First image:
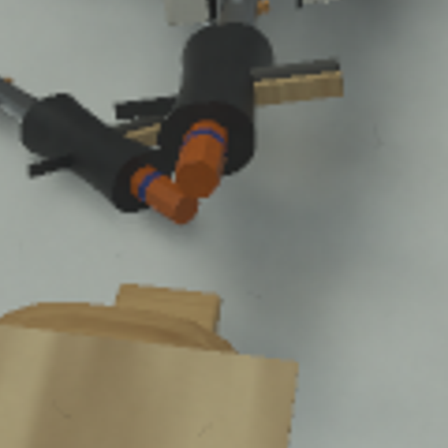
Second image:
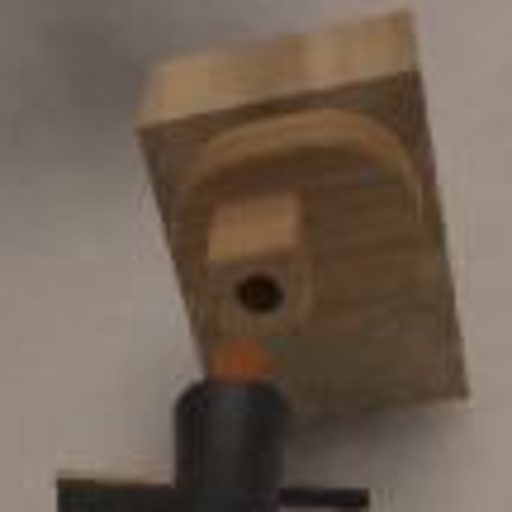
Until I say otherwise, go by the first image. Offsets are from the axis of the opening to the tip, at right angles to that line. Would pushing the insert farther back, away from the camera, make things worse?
No

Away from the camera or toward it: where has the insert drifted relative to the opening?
Toward it

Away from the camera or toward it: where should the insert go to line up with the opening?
Away from it
